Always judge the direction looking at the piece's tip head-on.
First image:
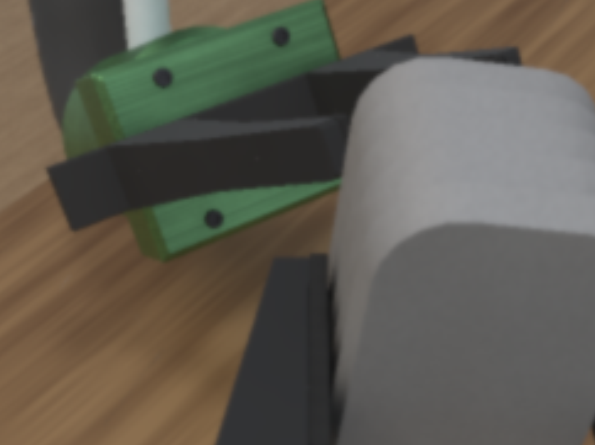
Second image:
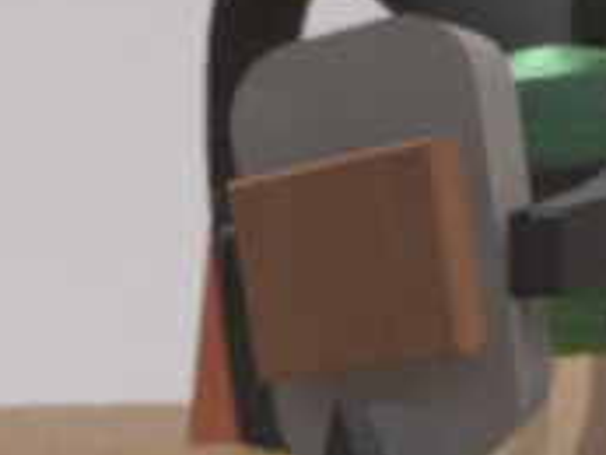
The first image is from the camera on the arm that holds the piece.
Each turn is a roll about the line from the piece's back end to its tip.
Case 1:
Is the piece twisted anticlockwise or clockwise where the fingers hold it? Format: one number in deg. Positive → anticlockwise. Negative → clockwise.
7

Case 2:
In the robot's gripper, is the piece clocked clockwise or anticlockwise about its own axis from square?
Anticlockwise
